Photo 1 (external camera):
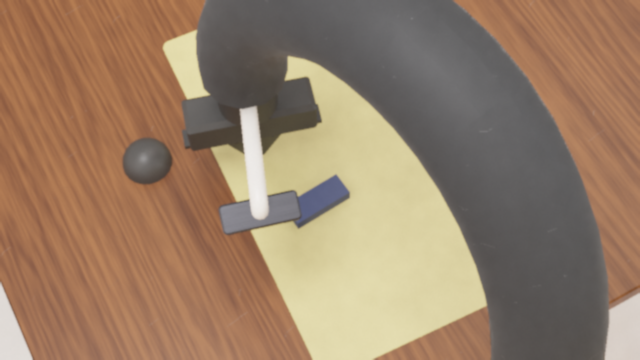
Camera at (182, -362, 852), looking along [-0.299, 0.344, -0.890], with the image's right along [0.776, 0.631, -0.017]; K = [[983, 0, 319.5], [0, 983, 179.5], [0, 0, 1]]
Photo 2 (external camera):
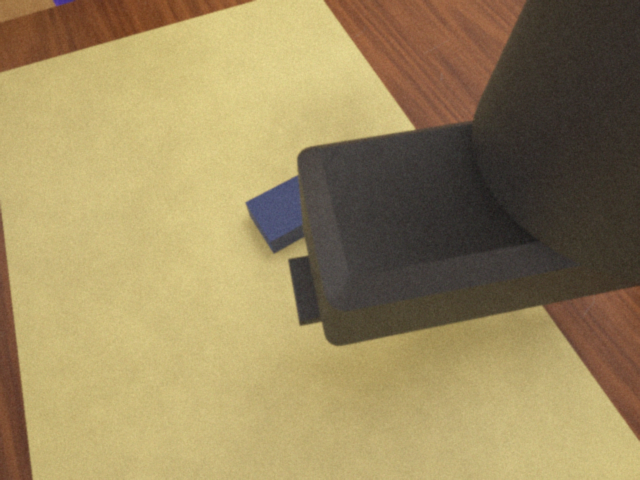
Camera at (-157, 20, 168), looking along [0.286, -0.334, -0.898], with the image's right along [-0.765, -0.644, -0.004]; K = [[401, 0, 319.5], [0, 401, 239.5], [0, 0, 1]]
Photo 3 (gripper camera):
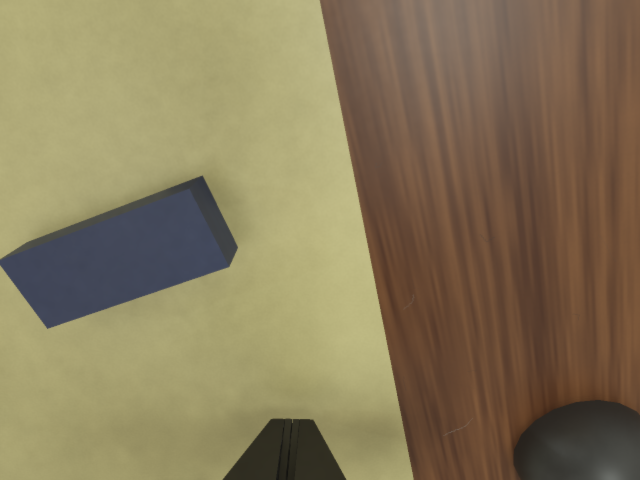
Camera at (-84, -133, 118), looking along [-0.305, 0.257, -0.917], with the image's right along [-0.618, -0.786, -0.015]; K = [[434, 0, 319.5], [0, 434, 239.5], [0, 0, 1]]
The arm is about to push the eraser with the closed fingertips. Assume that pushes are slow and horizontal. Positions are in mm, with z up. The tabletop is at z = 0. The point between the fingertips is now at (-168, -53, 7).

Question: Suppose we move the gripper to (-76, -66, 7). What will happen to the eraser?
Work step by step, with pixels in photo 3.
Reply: The push goes from (292, 423) to (110, 197).
In photo 3, it goes mostly up.
The center of mass is at (123, 253).
The push's line passes right of the center of mass.
Pushing up, right of the center of mass, turns it counterclockwise.
Answer: It slides, and turns counterclockwise by about 45° (seen from above).
